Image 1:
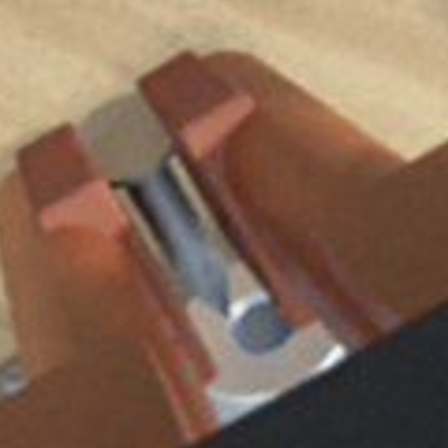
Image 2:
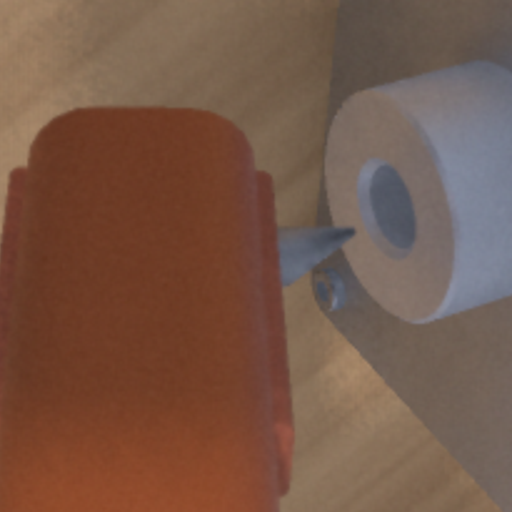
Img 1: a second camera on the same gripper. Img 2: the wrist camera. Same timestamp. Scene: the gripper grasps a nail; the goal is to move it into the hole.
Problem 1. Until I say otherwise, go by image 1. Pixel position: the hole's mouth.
(261, 322)
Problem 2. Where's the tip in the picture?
(227, 315)
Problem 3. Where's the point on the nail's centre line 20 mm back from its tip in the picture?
(164, 205)
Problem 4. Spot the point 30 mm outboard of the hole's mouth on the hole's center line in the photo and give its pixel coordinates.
(158, 142)
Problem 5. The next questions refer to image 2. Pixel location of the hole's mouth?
(386, 209)
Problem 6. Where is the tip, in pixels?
(353, 230)
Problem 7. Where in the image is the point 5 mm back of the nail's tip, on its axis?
(306, 247)
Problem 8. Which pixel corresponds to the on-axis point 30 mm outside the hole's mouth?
(69, 304)
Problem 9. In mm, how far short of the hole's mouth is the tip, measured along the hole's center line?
2.0 mm
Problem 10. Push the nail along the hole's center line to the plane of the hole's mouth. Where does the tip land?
(372, 225)
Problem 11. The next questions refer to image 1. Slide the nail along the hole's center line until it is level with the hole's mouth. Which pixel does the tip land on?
(233, 325)
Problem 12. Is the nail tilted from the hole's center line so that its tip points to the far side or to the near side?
Far side
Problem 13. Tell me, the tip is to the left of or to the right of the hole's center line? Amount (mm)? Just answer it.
Left, 2.8 mm
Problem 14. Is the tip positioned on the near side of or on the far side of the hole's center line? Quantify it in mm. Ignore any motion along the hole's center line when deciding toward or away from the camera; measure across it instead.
Far side, 1.6 mm
